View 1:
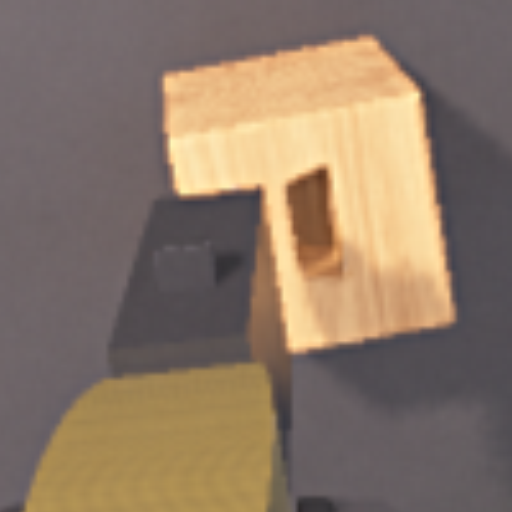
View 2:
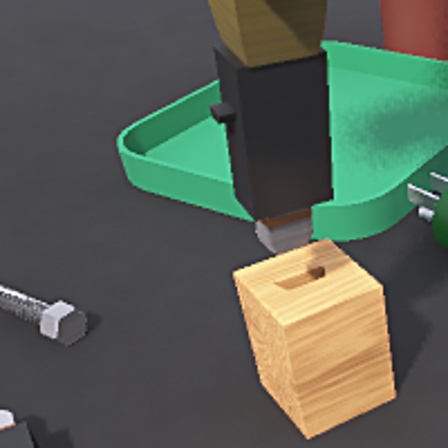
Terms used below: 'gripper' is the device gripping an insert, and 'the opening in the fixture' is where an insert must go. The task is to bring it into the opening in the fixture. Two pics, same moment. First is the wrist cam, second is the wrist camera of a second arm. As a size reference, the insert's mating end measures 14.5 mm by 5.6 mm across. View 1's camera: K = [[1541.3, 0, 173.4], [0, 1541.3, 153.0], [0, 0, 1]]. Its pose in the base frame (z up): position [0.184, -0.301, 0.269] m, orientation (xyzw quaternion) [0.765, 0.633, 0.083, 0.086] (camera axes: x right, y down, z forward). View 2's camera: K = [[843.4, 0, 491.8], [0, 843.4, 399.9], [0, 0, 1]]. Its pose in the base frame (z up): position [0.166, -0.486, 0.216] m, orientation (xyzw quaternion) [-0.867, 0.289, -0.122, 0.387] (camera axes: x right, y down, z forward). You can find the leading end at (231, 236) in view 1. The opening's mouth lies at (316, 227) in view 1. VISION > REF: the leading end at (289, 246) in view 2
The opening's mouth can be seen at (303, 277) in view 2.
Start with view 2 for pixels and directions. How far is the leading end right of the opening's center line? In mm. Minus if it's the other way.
-2.1
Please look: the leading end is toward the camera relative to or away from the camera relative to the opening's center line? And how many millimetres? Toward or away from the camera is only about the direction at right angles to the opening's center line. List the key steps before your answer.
View 2: leading end at (289, 246), opening at (303, 277)
View 1: leading end at (231, 236), opening at (316, 227)
Let g be the gap along the axis, d the offset away from view 2's camera, and s the offset to the right in view 2
s ≈ -2.1 mm
In view 2 it looks 8.3 mm out along the axis: 0.84 g + 0.54 d = 8.3
In view 1 it looks -9.4 mm across the axis (right is positive): 0.85 d - 0.52 s = -9.4
Solving: g = 17.8 mm, d = -12.3 mm
Final answer: 12.3 mm toward
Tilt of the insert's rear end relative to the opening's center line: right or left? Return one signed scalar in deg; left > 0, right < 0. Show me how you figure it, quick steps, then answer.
Leading end at (289, 246)
50 mm back along its center line: (271, 58)
If it were straight, that would be at (249, 50)
The difference has a component of 20.1 px right
At about 4.65 px/mm, that's 20.1 / 4.65 = 4.3 mm
Its rear end leans asin(4.3 / 50) = 5° that way, so its leading end points left
Final answer: -5
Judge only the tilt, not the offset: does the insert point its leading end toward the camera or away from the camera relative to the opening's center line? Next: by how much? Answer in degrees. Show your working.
If it were straight, the insert would be seen about 59° from end-on
It's seen about 54° from end-on
Its rear end leans 59 - 54 = 5° toward the camera, so its leading end points away from the camera
Final answer: 5 deg away
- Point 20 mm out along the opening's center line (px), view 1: (334, 276)
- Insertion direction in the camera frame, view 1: [-0.02, -0.24, 0.97]
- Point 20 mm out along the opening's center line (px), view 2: (291, 215)
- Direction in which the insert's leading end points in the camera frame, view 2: [-0.10, 0.69, 0.71]
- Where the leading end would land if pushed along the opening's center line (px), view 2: (300, 302)
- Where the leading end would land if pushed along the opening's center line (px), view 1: (224, 195)
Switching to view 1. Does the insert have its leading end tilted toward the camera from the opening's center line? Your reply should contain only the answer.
Yes
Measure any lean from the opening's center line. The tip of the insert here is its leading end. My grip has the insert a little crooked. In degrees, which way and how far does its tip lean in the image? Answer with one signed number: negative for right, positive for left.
-7°
